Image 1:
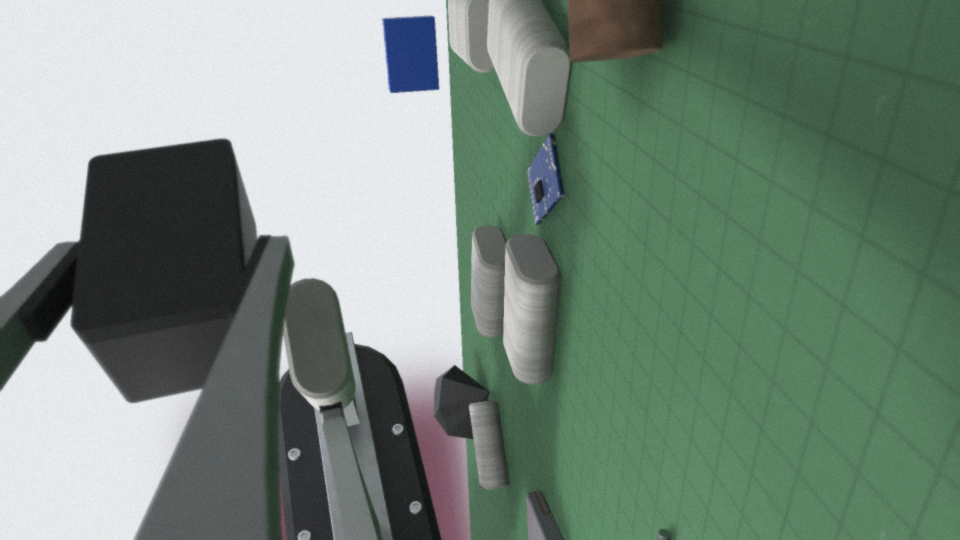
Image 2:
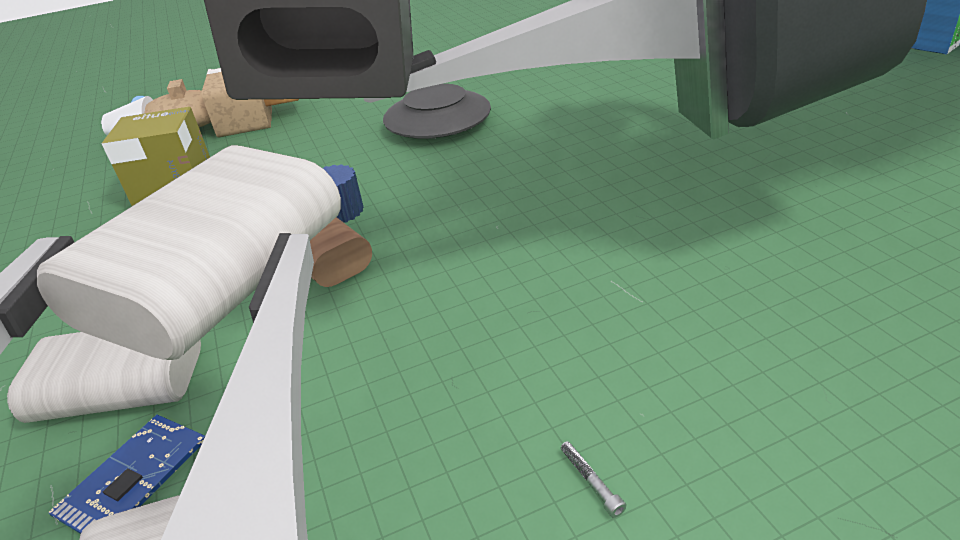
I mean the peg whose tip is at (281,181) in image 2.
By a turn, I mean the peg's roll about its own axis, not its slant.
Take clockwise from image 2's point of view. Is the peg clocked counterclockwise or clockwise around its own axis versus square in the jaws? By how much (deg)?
0 degrees
